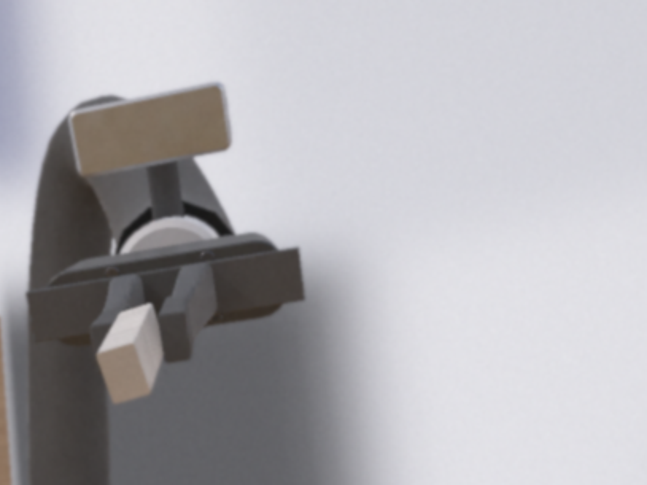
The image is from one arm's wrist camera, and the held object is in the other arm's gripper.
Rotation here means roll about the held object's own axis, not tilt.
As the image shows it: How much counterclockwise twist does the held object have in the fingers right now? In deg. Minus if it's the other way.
9
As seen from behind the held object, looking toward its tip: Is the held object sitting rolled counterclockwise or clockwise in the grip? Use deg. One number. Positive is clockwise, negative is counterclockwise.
9
